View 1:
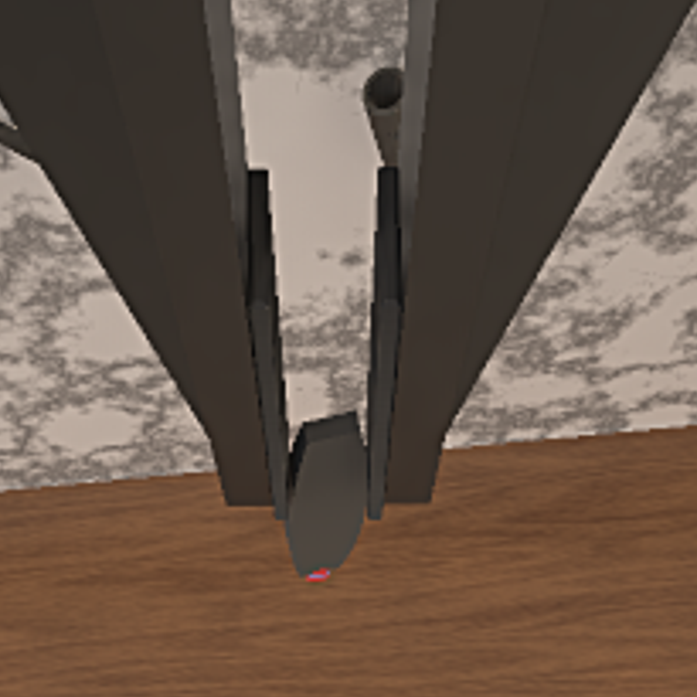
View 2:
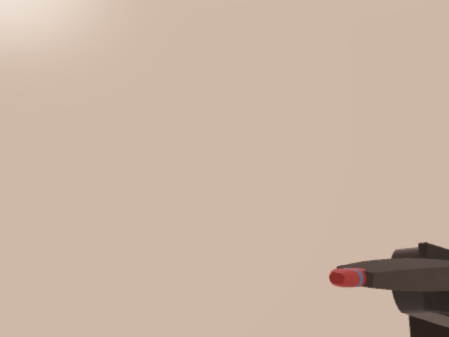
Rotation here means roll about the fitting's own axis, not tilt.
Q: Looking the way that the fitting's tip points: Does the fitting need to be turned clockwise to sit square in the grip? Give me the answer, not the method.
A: Yes

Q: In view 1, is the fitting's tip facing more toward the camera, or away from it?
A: Away
